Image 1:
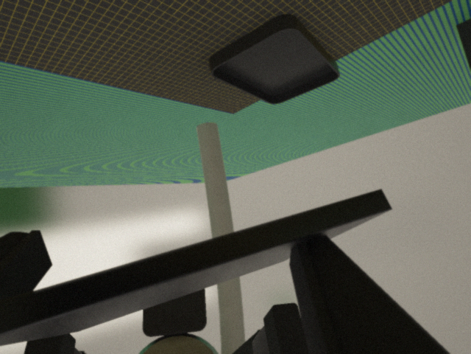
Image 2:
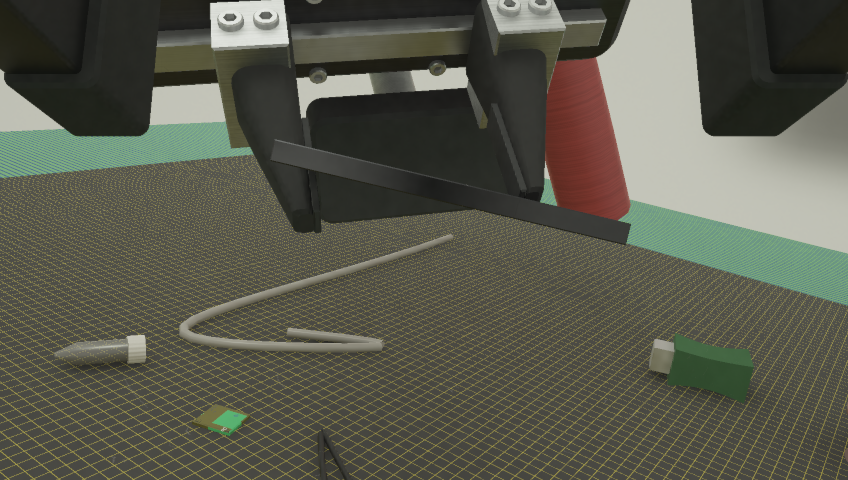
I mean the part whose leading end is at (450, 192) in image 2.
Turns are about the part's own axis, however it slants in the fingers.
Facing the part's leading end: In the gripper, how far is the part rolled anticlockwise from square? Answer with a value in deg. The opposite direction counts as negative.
-19
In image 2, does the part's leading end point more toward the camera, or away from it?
Toward
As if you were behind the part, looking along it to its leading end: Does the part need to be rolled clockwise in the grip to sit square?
Yes
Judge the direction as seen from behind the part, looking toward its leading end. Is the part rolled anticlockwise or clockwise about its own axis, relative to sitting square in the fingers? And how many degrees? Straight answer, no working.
19° anticlockwise
